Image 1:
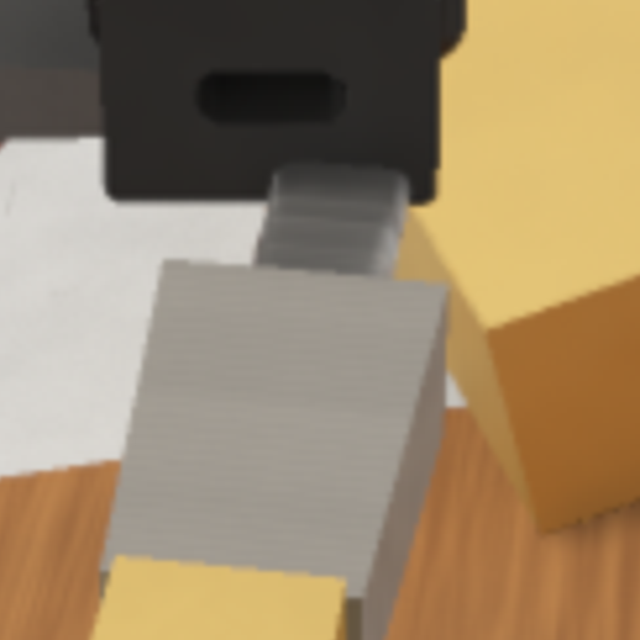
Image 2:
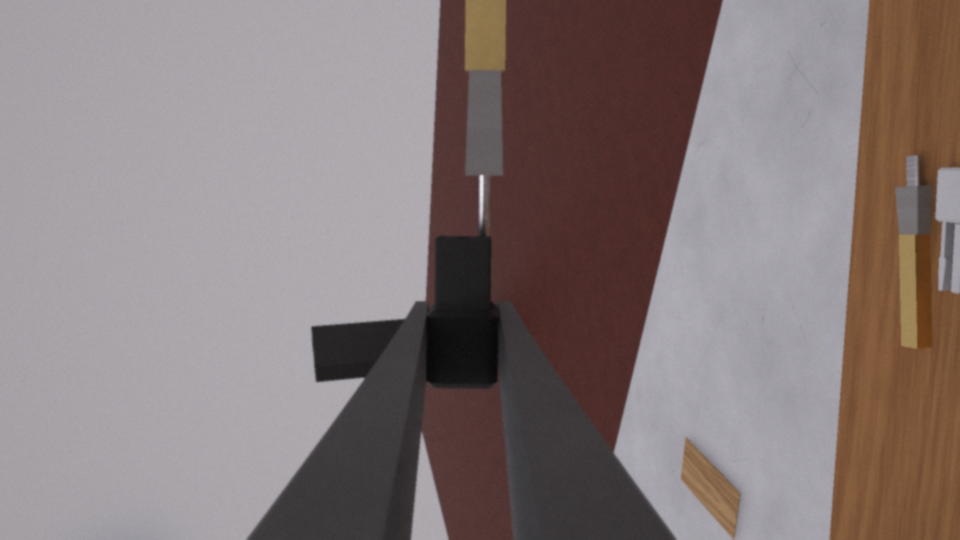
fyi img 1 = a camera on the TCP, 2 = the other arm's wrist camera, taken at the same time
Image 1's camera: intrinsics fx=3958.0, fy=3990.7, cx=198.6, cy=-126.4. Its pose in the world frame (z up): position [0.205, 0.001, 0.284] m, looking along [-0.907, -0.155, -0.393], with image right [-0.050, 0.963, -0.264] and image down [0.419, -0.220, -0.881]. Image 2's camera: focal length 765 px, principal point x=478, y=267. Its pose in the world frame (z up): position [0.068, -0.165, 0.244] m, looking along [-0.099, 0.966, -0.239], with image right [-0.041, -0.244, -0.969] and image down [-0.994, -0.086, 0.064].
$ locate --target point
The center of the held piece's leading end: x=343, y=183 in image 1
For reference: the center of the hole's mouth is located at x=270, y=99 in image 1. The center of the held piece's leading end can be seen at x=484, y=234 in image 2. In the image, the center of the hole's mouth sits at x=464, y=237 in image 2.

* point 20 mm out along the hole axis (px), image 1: x=259, y=380
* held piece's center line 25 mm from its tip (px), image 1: x=254, y=550
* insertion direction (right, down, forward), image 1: [0.04, -0.47, 0.88]
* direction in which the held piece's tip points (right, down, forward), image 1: [0.16, -0.46, 0.87]
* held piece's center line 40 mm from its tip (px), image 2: x=485, y=18
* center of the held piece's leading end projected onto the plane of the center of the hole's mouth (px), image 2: x=483, y=237
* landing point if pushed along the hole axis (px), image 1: x=343, y=177
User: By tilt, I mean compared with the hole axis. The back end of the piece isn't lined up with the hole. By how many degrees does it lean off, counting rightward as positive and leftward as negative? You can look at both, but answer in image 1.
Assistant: -7°
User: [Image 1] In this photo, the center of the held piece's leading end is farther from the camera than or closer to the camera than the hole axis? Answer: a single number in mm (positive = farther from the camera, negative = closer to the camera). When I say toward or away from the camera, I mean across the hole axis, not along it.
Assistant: 3.7
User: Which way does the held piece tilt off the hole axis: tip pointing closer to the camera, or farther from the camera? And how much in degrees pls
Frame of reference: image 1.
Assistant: 0 degrees
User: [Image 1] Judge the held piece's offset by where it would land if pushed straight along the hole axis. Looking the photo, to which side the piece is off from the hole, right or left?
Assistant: Right
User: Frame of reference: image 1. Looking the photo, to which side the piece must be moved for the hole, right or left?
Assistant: Left
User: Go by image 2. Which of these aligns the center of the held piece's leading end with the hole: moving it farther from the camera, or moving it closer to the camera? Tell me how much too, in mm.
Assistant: closer, 3.0 mm
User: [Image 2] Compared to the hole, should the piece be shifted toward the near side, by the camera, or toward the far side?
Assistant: Toward the near side, 3.0 mm.
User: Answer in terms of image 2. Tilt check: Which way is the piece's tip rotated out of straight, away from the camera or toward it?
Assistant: The tip is rotated 7° away from the camera.
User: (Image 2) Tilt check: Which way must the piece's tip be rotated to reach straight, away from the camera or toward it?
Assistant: The tip must be rotated 7° toward the camera.
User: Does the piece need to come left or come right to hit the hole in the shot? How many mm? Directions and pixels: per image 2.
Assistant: Left, 3.8 mm
